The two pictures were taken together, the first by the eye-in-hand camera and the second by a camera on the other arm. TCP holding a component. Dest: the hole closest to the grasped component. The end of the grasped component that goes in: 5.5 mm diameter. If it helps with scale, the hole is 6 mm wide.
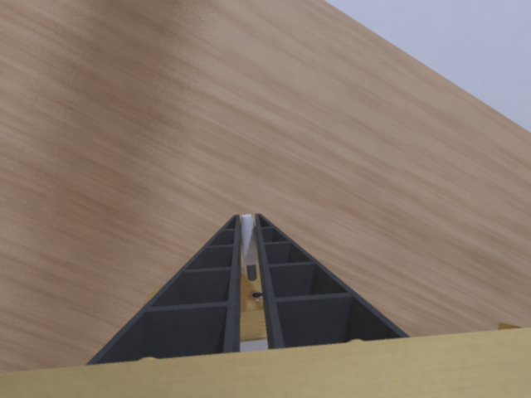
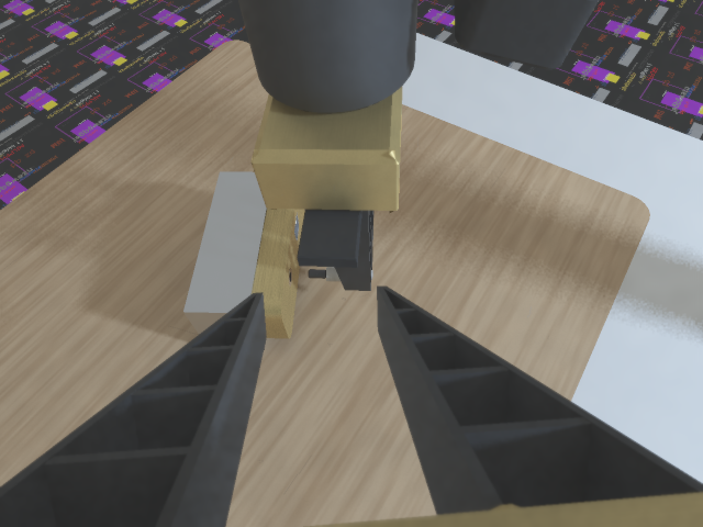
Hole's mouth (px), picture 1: (257, 294)
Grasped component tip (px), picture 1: (252, 279)
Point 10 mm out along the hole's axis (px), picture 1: (255, 279)
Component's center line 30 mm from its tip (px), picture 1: (247, 230)
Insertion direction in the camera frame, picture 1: [0.07, 0.97, 0.21]
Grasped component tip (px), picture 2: (308, 273)
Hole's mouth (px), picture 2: (290, 277)
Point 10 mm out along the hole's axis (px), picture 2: (306, 277)
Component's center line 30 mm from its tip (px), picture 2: (358, 274)
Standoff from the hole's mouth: 10.9 mm
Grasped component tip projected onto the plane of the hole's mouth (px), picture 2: (290, 273)
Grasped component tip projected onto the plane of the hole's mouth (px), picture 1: (254, 296)
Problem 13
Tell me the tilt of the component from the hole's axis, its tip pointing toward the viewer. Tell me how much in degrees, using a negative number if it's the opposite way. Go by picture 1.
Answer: 1
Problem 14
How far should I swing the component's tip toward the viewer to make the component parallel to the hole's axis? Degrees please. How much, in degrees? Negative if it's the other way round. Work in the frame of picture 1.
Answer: -1
